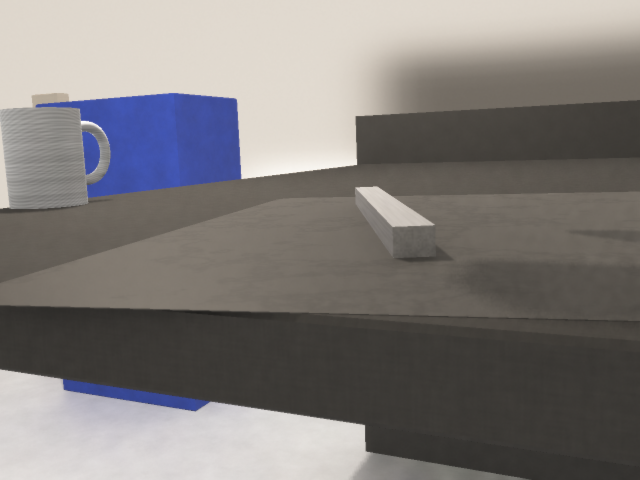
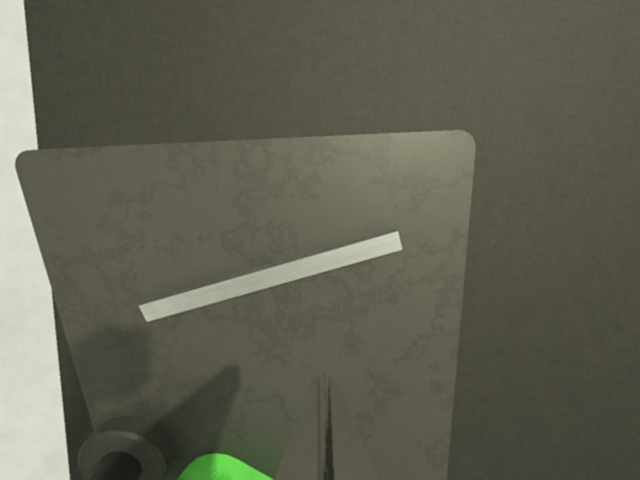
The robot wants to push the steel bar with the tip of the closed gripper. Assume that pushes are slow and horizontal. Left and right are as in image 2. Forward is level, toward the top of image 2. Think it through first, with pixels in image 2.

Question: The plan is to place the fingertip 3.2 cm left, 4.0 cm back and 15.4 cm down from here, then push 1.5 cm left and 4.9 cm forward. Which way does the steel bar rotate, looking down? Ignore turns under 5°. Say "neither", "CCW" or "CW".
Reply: Center of mass: (268, 275)
Path: (286, 302) to (268, 251)
Looking along the push, its line passes 0.7 cm right of the center of mass.
Pushing on the right turns it counterclockwise.
Answer: CCW
